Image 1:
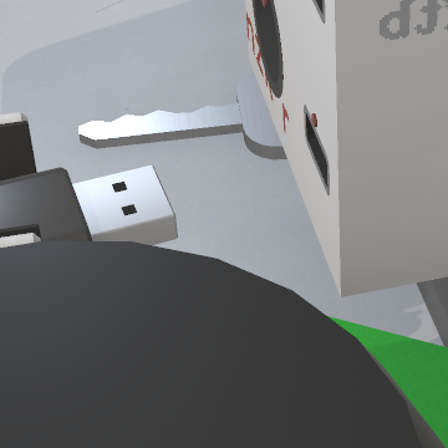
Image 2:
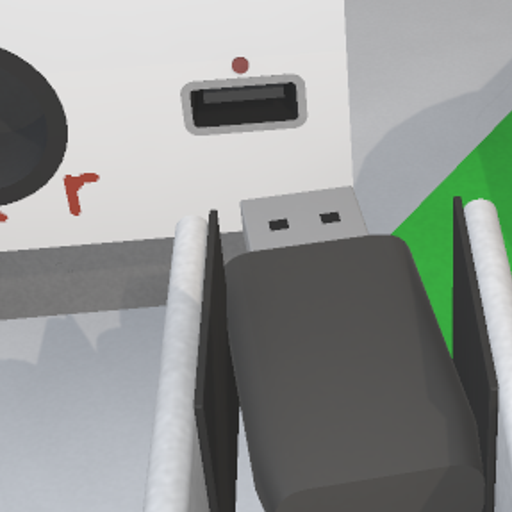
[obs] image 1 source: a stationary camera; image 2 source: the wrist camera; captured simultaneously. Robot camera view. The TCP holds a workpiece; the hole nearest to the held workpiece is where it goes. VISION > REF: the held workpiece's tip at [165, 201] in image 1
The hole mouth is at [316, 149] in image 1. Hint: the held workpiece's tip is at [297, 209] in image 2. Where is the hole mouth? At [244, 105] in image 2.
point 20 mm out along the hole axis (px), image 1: [180, 173]
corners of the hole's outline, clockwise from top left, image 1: [305, 110], [327, 162], [328, 190], [306, 137]
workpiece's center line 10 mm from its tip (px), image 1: [95, 218]
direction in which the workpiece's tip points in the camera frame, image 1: [0.94, -0.24, 0.24]
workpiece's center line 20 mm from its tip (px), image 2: [329, 324]
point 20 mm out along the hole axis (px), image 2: [249, 195]
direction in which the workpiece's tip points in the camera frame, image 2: [-0.19, -0.60, 0.78]
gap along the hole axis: 23.1 mm
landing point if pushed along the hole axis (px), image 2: [286, 103]
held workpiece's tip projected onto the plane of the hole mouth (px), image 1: [325, 172]
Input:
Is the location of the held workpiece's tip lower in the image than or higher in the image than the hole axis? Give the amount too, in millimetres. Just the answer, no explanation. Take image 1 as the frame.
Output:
3.4 mm lower
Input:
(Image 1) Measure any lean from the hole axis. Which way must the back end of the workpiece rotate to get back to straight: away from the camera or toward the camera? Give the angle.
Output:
Away from the camera, 4°
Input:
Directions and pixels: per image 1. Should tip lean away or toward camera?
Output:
toward
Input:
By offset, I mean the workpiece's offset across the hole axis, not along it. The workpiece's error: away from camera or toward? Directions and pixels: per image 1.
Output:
Toward the camera.
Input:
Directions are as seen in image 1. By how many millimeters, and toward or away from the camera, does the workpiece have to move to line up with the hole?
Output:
3.7 mm away from the camera.
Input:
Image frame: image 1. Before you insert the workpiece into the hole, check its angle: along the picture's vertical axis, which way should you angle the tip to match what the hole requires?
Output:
Down
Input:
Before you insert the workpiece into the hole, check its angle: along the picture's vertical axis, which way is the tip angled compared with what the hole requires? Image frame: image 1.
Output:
Up
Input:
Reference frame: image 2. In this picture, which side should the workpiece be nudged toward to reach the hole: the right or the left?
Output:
It should be nudged toward the left.
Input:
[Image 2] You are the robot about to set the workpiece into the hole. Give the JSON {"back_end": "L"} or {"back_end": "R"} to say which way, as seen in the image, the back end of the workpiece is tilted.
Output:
{"back_end": "R"}
